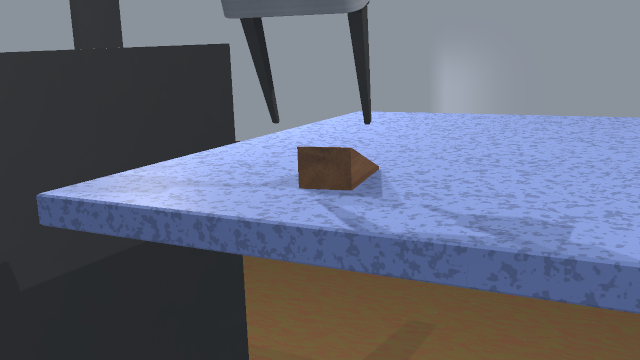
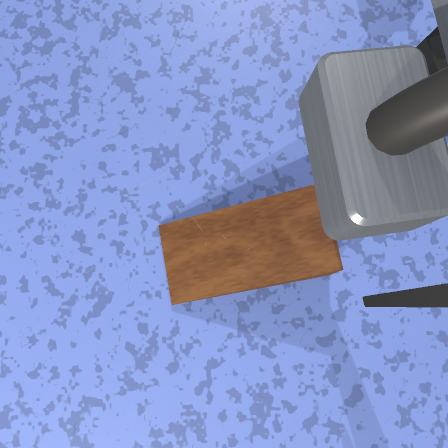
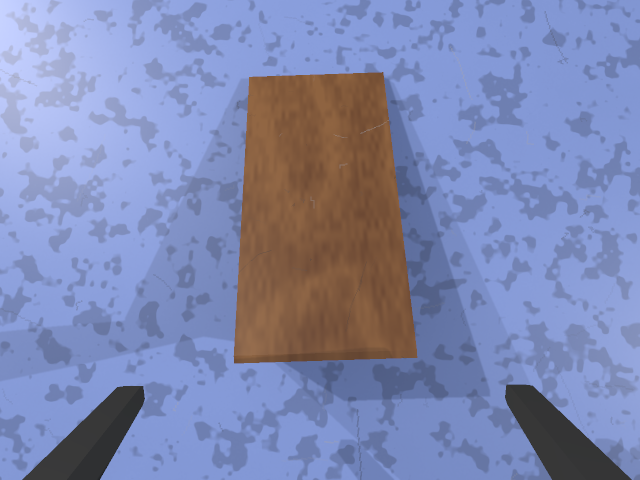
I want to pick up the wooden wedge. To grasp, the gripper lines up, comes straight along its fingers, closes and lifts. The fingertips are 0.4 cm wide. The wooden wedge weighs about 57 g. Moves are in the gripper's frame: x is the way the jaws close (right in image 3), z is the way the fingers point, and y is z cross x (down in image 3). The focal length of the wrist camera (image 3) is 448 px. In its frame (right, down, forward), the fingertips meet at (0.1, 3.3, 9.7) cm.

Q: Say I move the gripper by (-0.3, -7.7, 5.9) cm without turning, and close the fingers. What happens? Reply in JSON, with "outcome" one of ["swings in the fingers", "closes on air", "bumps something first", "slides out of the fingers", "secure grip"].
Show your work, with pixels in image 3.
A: Open fingertips: (182, 53) and (442, 50)
Their height above the table: 3.0 cm
Way in: clear.
Between the pads: nothing. They close 3.3 cm to the side of it.
Answer: {"outcome": "closes on air"}

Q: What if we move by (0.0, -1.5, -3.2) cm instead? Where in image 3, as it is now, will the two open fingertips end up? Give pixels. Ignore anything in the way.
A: (42, 433) and (609, 431)

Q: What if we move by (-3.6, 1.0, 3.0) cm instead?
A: (62, 363) and (335, 362)

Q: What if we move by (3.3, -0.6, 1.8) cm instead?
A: (299, 330) and (611, 328)

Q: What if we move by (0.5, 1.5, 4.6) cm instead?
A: (219, 351) and (460, 350)
